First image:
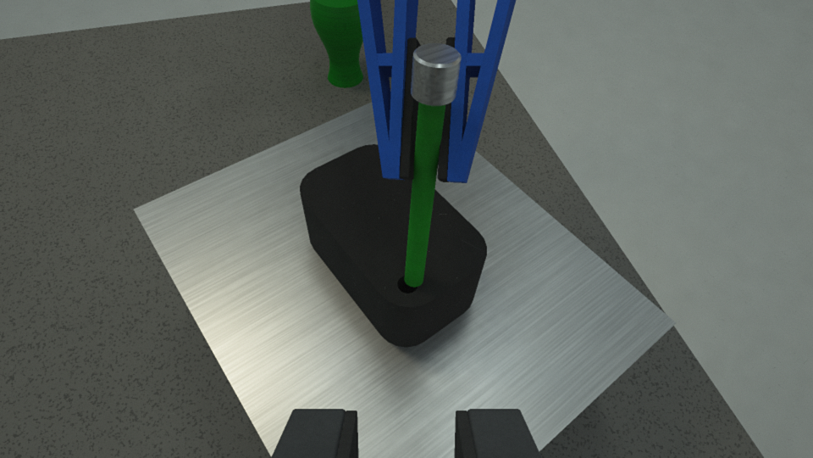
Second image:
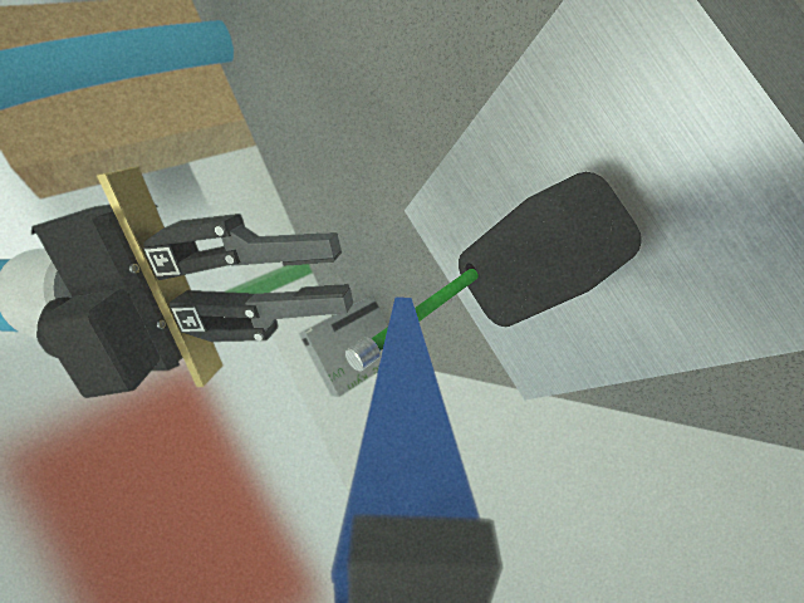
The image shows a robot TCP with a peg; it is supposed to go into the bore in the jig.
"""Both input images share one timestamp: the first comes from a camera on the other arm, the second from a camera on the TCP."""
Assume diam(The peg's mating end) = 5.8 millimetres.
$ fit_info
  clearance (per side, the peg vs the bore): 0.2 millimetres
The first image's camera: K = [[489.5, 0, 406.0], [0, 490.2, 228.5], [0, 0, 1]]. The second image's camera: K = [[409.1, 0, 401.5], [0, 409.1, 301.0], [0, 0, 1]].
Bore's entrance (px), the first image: [407, 284]
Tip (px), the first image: [413, 279]
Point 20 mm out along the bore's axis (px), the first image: [410, 246]
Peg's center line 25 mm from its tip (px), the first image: [419, 222]
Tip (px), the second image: [472, 274]
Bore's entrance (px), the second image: [470, 269]
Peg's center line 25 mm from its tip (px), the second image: [438, 299]
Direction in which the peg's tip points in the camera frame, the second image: [0.68, -0.46, 0.57]
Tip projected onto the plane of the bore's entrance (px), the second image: [473, 273]
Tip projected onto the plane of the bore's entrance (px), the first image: [413, 280]
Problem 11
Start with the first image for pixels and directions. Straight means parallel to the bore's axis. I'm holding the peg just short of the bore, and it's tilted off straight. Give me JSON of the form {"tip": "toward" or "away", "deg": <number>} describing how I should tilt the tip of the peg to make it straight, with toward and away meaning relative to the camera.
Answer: {"tip": "away", "deg": 6}
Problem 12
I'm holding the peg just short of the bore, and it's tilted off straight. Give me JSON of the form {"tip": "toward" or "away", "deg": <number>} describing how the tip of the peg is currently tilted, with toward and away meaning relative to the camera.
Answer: {"tip": "toward", "deg": 6}
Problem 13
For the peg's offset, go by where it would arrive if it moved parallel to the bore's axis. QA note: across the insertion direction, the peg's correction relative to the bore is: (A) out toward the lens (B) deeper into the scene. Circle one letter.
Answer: A
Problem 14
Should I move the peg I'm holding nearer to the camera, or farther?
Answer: I should move it nearer.
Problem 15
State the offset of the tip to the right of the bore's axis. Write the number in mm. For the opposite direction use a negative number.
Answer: 2
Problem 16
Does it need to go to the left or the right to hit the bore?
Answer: left
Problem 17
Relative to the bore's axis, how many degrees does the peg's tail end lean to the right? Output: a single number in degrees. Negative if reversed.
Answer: 0
